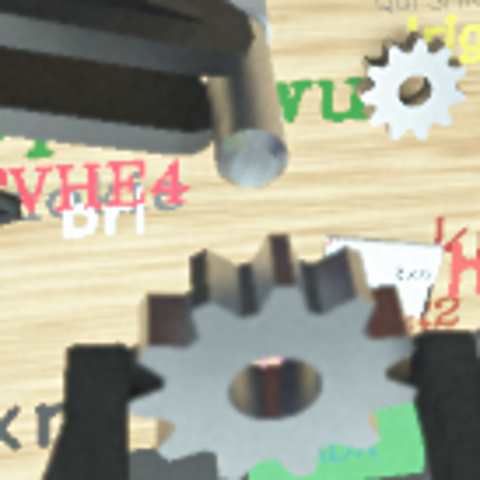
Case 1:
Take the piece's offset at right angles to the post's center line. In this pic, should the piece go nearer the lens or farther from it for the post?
Nearer
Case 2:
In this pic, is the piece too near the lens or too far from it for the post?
Too far
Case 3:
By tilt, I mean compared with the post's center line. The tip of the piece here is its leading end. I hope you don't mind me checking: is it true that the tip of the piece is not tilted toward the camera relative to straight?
No
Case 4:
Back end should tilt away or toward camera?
toward
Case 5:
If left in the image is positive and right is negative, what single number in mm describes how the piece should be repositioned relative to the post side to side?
-0.8 mm
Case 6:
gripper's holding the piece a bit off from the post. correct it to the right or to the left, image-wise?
to the right
